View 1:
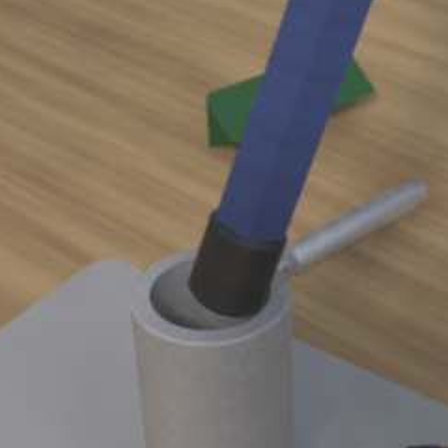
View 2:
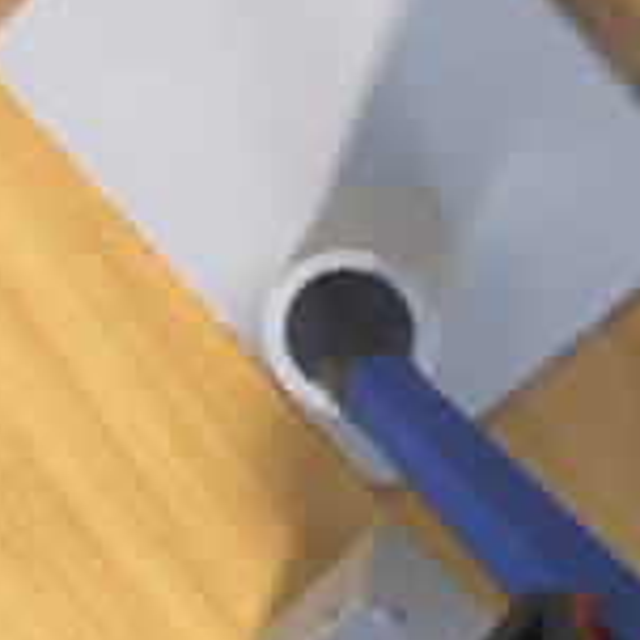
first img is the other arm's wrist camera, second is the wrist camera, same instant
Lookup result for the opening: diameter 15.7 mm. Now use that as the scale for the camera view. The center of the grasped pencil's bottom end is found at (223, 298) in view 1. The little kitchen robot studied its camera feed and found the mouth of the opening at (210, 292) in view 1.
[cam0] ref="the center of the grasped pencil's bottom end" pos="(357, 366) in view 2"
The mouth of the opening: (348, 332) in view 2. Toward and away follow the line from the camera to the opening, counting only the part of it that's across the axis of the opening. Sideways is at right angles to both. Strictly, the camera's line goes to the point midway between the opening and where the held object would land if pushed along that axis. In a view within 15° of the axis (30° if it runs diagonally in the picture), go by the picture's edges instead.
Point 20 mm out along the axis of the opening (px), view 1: (202, 159)
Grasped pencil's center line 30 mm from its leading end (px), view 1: (299, 86)
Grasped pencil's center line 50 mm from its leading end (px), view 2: (486, 501)
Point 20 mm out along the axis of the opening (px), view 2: (327, 384)
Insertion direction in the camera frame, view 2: [0.10, -0.27, 0.96]
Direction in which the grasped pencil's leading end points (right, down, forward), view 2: [-0.25, -0.22, 0.94]
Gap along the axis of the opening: 1.5 mm
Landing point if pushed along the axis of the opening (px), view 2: (358, 362)
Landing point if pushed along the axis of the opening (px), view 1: (224, 308)

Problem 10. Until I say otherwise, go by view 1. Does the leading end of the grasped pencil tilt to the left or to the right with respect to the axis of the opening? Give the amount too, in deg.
Left, 20°

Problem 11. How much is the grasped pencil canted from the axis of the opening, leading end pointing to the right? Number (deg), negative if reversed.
-20

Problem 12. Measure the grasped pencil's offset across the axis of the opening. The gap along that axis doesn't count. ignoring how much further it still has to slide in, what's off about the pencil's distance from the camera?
it's too close

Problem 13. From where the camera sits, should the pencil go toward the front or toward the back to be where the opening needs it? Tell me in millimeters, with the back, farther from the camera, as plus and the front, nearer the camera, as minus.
+3.5 mm

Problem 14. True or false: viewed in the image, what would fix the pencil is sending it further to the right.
False

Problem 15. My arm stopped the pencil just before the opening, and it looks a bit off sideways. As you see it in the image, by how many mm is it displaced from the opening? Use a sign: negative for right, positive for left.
-1.6 mm

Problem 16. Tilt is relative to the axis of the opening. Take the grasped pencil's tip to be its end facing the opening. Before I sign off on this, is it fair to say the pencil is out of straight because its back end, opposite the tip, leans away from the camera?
Yes

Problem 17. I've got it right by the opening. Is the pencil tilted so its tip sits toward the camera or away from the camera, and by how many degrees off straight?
Tip toward the camera, 5°

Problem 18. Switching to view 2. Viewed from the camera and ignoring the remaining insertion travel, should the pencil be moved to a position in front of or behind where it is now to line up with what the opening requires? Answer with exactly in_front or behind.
in_front

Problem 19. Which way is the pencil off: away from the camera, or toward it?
away

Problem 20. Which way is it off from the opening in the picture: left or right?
Right

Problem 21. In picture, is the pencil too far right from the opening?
Yes
